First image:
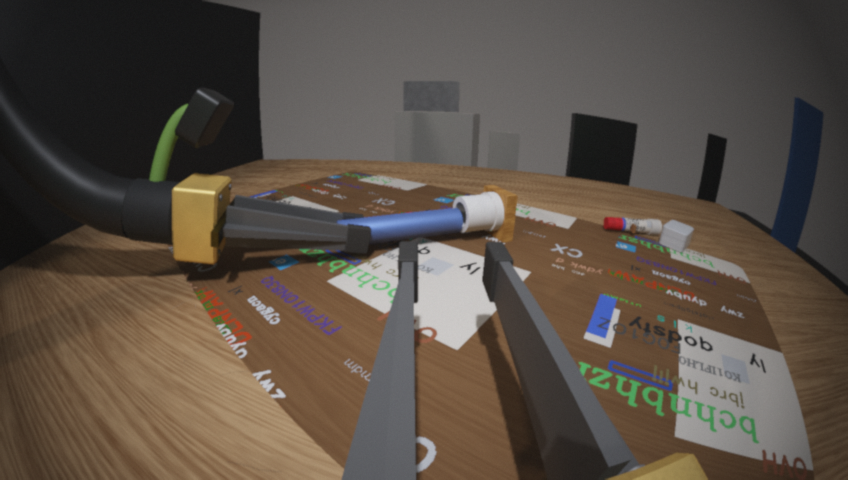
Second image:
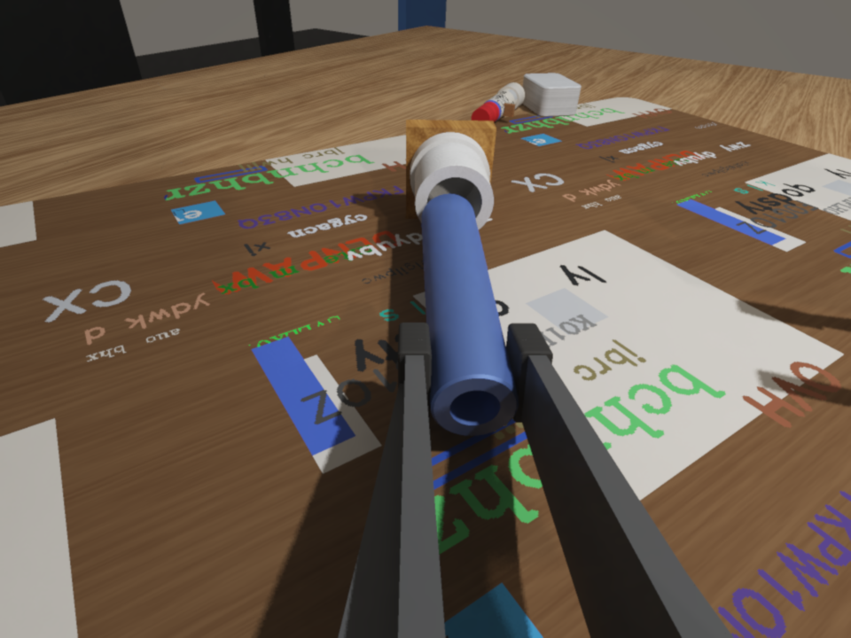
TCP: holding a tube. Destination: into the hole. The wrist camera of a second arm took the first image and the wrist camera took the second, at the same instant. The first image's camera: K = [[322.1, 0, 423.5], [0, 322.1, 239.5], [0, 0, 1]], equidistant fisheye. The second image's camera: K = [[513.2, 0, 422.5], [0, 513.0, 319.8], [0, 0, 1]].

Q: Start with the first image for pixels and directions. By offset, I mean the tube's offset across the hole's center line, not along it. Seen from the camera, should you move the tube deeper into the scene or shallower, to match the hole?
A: Shallower

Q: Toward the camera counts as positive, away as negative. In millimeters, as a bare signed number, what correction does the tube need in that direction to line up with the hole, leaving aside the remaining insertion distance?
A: 4.5

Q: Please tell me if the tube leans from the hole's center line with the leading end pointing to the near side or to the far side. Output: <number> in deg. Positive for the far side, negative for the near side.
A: 0

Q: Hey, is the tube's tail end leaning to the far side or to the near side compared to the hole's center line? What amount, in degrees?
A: 0°
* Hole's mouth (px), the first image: (460, 214)
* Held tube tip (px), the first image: (457, 220)
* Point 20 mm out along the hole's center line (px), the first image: (439, 216)
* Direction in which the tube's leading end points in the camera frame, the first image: [0.93, -0.13, 0.33]
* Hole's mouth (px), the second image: (454, 203)
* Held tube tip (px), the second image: (447, 218)
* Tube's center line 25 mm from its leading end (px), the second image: (452, 248)
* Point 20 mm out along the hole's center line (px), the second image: (458, 226)
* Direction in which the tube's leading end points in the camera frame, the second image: [-0.03, -0.61, 0.80]
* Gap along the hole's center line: 1.6 mm
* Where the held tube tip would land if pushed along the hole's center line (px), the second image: (447, 217)
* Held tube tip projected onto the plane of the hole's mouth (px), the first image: (458, 220)
